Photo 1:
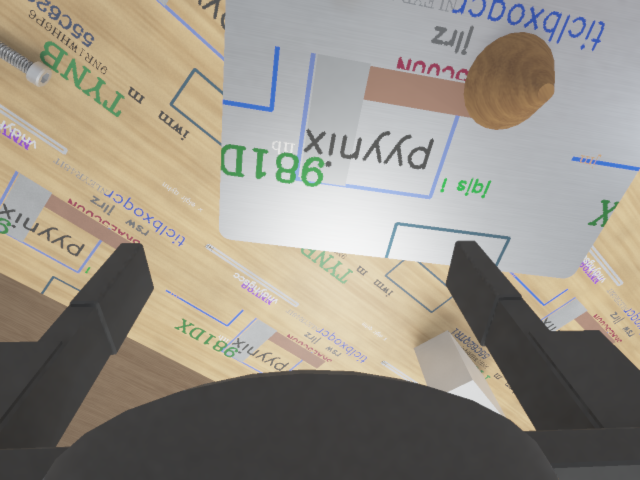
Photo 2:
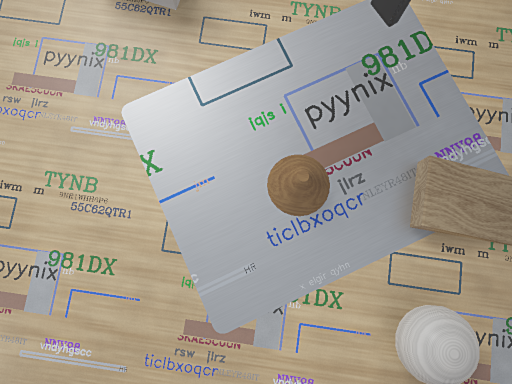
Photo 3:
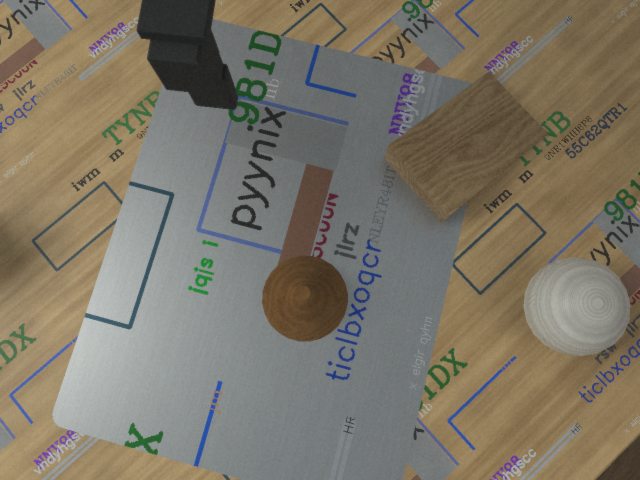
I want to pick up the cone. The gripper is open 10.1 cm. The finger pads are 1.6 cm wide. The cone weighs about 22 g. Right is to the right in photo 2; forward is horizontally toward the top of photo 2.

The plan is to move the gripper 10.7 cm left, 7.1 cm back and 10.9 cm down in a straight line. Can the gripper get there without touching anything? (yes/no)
yes
